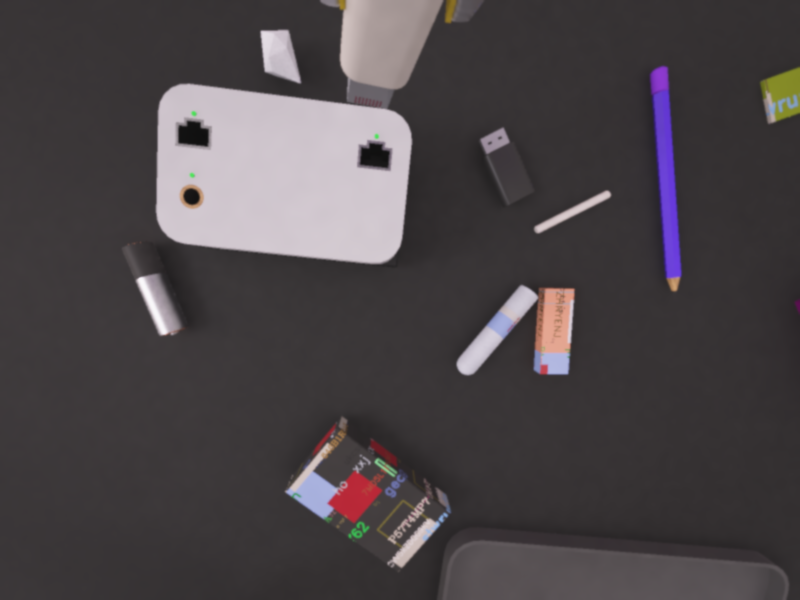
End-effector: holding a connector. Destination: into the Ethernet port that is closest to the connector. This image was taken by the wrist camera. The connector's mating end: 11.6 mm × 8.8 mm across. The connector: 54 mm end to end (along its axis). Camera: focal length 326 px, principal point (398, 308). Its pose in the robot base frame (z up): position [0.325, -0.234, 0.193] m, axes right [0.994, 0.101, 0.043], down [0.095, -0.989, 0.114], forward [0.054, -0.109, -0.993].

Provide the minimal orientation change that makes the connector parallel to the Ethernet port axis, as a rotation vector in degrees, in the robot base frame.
[2, -10, 0]

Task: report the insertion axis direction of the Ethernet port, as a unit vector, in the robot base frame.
[0.00, 0.00, -1.00]

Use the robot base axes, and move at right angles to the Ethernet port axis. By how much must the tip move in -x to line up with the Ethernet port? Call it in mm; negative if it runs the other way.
-1

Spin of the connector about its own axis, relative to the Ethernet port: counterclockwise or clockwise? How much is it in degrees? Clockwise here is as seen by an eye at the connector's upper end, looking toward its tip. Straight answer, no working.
counterclockwise, 2°

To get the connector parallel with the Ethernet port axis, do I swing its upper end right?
no

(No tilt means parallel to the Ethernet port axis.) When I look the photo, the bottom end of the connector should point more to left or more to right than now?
right

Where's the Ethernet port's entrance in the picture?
(374, 157)

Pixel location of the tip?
(367, 94)

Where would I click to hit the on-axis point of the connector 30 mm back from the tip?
(387, 14)

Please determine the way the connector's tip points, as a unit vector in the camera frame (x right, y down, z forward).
[-0.22, -0.10, 0.97]

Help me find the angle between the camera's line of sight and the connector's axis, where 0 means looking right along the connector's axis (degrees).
28°

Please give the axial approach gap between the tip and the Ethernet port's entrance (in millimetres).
44 mm

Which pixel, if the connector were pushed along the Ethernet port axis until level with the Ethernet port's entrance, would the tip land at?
(373, 150)
